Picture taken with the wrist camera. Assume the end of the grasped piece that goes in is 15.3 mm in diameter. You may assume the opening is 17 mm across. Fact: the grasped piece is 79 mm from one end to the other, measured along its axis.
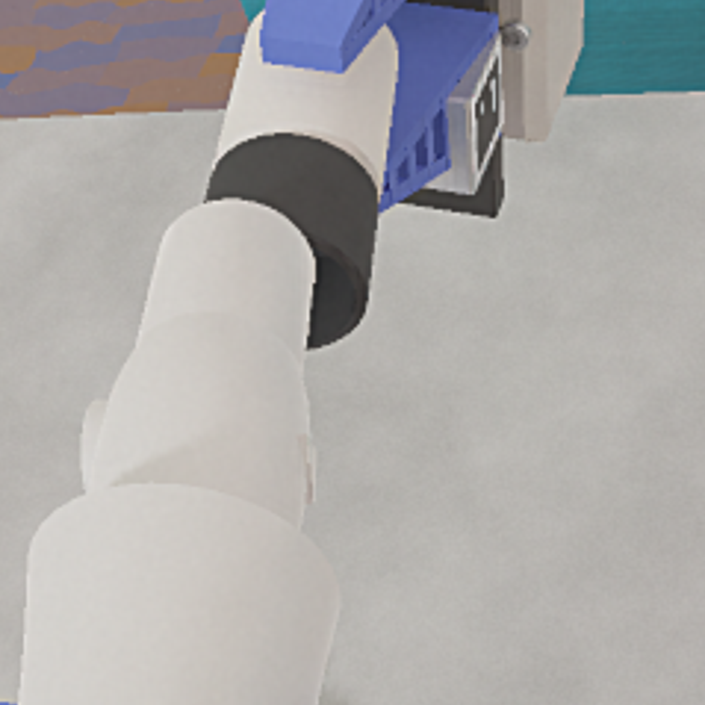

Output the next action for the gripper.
Swing the grasped piece's back end 6.9 deg to the far side, pivoting on its leading end. Shift the grasped piece 4.5 mm right and 11.0 mm to the far side. Then push it straight in.

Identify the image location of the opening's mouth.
(276, 293)

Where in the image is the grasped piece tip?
(237, 259)

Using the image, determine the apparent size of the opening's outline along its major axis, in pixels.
160 px

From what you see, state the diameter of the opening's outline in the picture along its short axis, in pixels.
107 px

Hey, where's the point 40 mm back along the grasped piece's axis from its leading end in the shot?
(183, 585)

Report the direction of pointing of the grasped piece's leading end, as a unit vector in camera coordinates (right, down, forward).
[-0.10, -0.58, 0.81]

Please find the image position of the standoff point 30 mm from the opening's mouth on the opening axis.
(237, 531)

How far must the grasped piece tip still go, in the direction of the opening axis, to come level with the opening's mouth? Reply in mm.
6.5 mm

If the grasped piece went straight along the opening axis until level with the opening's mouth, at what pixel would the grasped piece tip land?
(247, 212)

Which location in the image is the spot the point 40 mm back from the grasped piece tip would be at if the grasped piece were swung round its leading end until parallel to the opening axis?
(170, 617)

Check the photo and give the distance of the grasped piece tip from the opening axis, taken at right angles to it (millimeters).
11.9 mm
